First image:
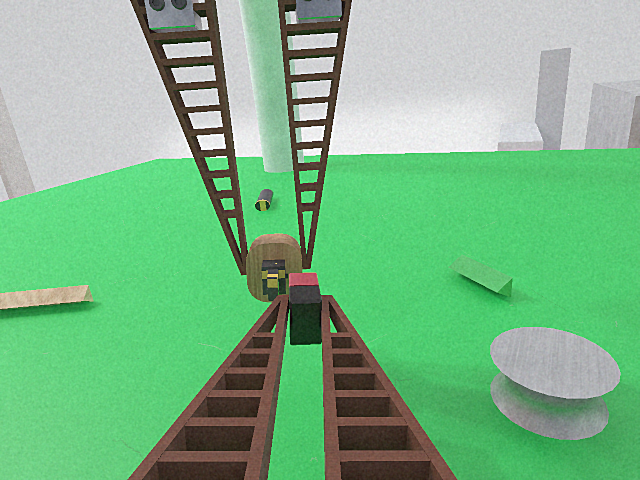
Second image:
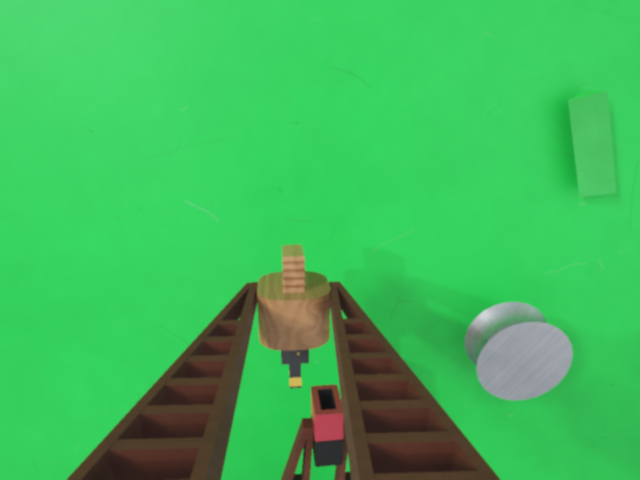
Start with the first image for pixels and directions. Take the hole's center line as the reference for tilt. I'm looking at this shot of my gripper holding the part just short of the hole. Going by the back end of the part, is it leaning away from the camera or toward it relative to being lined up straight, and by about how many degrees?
Away from the camera, 3°
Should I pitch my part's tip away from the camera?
Yes.
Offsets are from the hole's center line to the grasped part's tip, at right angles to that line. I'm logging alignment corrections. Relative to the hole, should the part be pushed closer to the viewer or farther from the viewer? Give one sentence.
It should be pushed closer to the viewer.
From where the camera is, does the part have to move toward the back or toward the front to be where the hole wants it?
front
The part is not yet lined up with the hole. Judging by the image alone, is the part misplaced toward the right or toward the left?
Toward the left
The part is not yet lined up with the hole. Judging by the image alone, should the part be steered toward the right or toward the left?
Toward the right
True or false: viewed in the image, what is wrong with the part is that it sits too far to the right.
False
